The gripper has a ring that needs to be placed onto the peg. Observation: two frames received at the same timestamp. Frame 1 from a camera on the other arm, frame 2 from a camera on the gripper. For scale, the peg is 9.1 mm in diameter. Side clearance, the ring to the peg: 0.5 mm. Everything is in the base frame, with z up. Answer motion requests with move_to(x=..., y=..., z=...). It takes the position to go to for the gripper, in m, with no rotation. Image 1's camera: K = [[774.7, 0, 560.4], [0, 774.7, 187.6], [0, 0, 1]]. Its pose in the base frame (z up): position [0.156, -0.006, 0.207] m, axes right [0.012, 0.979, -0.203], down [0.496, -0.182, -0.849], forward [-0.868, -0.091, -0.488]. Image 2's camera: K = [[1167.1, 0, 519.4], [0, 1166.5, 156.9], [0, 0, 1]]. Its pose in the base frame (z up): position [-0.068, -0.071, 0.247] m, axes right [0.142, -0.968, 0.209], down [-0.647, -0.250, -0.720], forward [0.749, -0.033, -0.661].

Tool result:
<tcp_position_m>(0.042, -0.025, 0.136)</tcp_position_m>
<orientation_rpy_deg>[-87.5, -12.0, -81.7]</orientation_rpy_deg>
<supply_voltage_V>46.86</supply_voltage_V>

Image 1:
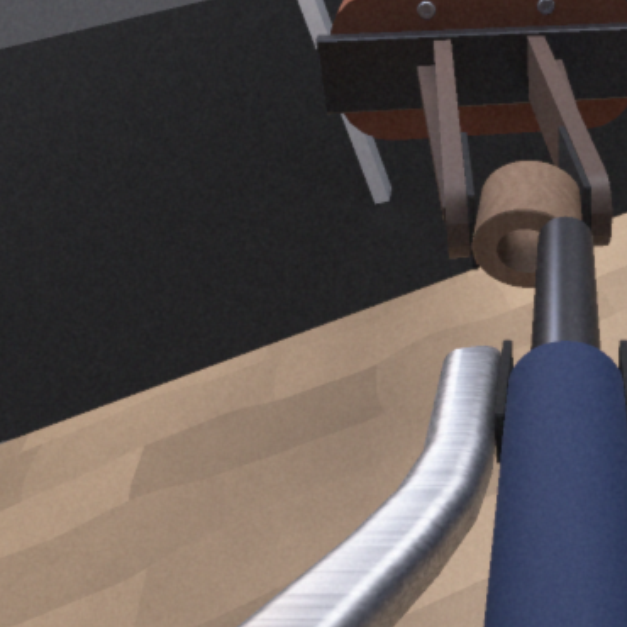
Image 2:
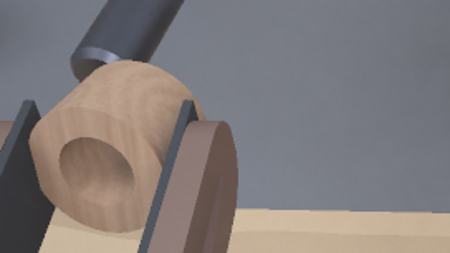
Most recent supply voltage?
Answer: 46.86 V

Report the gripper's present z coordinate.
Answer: 0.136

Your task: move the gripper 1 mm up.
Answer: move_to(x=0.042, y=-0.025, z=0.137)
